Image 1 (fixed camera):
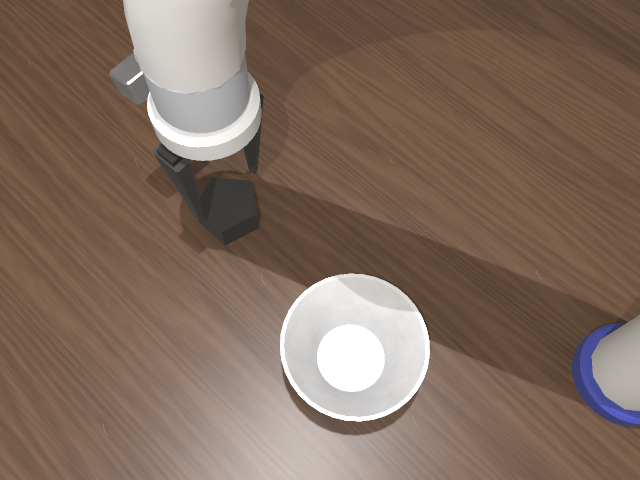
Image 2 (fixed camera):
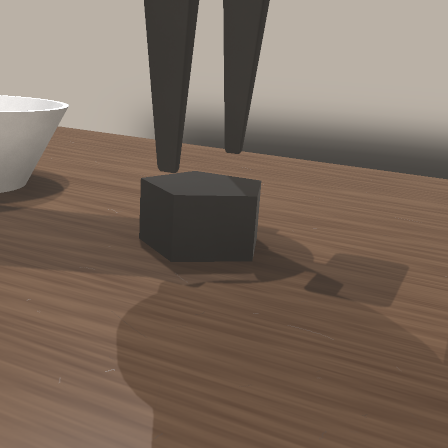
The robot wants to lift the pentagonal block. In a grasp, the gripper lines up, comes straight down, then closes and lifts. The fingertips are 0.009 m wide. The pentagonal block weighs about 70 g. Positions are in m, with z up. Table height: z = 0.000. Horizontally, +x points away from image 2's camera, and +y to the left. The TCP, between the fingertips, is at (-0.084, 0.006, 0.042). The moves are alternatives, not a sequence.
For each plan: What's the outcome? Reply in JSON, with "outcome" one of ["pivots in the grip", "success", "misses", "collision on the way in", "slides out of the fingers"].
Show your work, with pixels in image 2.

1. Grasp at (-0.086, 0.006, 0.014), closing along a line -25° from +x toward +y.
Open fingertips: (168, 235) and (230, 206)
Their height above the table: 0.014 m
Way in: clear.
The fingers overlap it by 0.017 m from their tips.
Width at the pads: 0.058 m
Once gripped, the pads press on it head-on.
Weight: about 70 g
Center of mass: (204, 214), 0.004 m horizontally from the middle of where it's gripped
The pads can hold that.
Answer: {"outcome": "success"}

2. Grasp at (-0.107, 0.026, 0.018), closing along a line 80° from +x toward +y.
Open fingertips: (86, 211) and (229, 227)
Their height above the table: 0.018 m
Way in: clear.
The fingers overlap it by 0.013 m from their tips.
They meet a corner or a slope.
That's too steep for friction to hold.
Answer: {"outcome": "slides out of the fingers"}
